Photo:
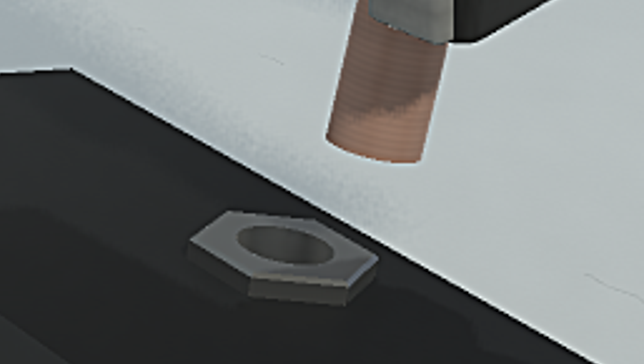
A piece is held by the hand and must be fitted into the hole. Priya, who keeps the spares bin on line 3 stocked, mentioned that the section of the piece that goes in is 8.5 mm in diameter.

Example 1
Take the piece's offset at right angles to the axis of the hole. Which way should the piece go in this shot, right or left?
It should go left.

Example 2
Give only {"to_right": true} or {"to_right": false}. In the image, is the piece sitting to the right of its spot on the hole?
{"to_right": true}

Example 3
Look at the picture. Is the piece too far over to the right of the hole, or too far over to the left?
right

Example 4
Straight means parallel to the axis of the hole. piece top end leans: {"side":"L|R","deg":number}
{"side":"R","deg":2}

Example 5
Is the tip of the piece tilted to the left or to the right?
The tip is tilted to the left.

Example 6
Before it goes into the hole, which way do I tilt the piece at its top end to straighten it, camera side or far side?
Camera side

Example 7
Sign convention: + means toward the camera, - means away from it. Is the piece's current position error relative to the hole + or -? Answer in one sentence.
The error is +.
